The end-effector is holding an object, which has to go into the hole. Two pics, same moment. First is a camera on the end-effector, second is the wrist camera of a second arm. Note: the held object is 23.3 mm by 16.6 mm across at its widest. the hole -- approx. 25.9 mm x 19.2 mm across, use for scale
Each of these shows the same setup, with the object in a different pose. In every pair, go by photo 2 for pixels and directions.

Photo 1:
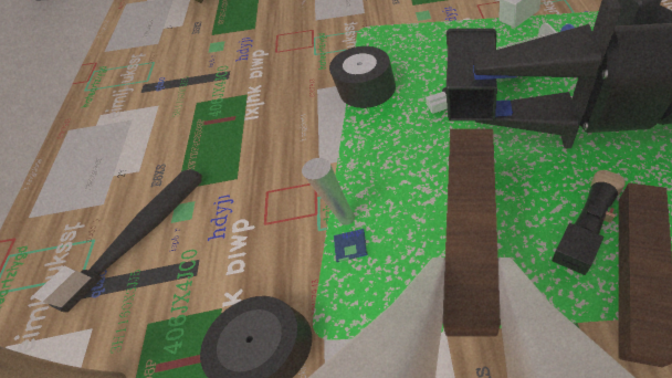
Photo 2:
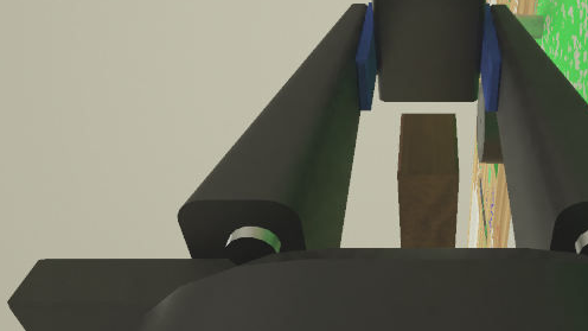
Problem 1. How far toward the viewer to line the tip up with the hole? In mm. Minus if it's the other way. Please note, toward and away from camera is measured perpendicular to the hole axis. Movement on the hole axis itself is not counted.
0.0
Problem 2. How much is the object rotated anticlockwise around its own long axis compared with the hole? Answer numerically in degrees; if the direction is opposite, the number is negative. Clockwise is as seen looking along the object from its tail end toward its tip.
0
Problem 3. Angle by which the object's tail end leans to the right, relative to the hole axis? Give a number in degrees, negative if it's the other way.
0

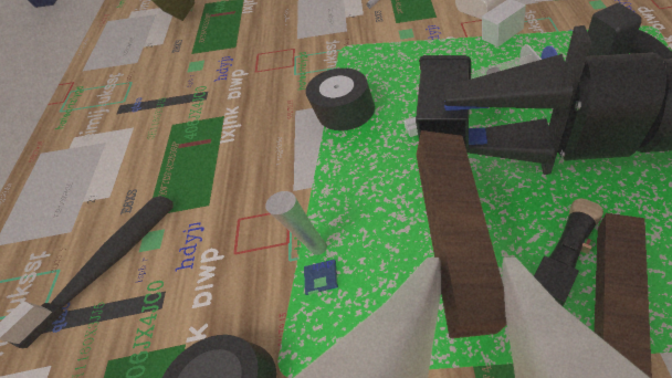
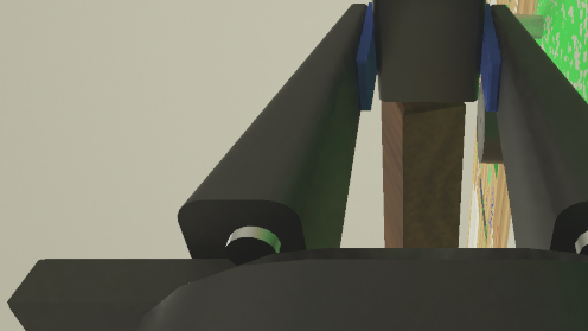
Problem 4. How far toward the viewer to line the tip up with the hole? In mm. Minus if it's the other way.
+2.2
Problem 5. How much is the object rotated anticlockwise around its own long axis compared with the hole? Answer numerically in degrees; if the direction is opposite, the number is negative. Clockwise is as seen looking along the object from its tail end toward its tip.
-18
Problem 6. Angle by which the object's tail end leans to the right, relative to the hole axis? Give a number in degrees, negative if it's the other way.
-1
